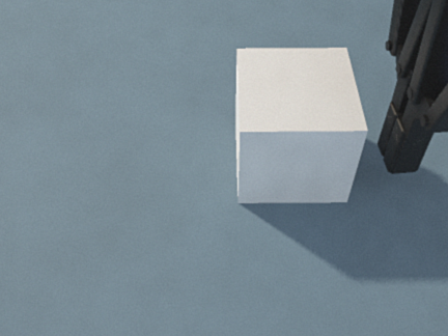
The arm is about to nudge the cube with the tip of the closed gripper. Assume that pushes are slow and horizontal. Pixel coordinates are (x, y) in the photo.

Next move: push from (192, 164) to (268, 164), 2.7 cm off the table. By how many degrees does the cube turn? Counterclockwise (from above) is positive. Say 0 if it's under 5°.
21
